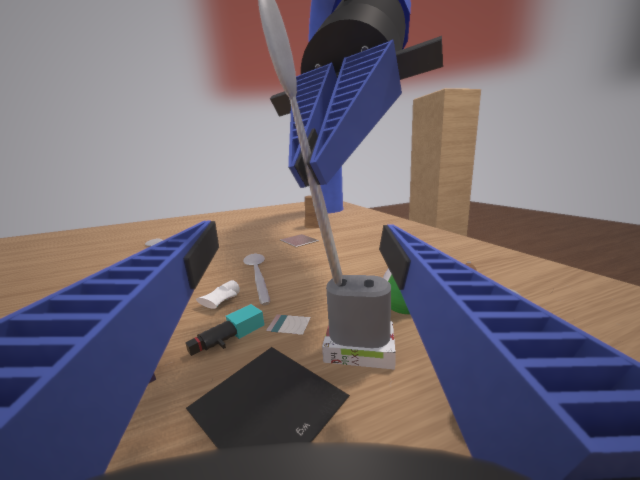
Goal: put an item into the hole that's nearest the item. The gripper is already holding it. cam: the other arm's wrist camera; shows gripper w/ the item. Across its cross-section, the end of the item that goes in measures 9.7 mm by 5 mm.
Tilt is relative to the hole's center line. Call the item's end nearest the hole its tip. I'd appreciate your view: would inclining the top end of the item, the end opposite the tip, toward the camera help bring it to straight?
No
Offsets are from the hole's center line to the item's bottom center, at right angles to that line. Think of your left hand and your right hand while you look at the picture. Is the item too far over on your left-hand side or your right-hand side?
It's too far over on the left-hand side.
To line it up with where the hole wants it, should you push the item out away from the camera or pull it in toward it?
Push out
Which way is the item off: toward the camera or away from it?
Toward the camera, 3.7 mm.
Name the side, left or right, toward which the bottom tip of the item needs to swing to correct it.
left
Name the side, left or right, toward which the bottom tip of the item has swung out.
right
